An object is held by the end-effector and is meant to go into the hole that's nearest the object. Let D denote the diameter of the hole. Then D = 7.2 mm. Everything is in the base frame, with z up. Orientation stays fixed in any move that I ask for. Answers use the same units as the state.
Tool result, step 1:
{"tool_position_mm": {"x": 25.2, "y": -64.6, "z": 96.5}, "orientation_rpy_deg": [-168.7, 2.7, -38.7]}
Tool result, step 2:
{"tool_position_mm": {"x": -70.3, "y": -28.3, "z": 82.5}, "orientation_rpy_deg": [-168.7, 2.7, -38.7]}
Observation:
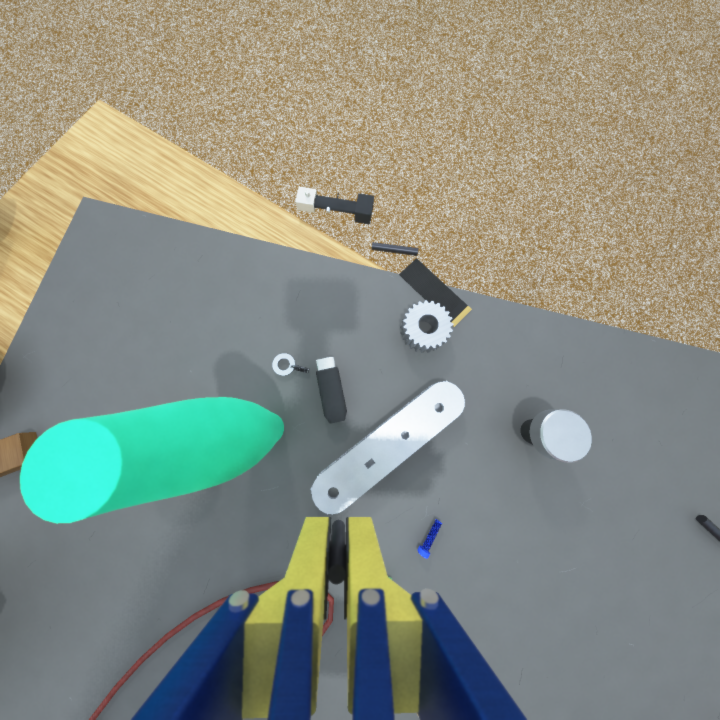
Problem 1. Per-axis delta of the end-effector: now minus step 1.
{"x": -95.5, "y": 36.3, "z": -14.0}

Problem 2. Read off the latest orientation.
[-168.7, 2.7, -38.7]
